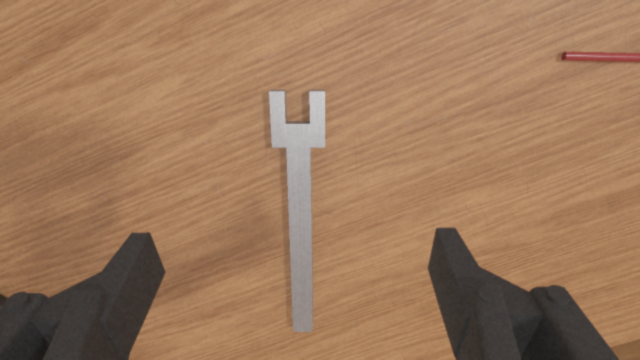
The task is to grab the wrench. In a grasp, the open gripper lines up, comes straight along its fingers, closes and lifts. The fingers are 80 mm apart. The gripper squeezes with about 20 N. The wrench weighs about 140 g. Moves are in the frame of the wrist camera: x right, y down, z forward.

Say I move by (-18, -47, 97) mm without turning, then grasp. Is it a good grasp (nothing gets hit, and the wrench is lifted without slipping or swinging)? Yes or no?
Yes

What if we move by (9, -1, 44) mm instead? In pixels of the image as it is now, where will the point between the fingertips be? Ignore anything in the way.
(322, 227)

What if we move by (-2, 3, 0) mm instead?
(287, 261)

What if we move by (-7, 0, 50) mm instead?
(285, 229)

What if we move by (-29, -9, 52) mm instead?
(234, 206)
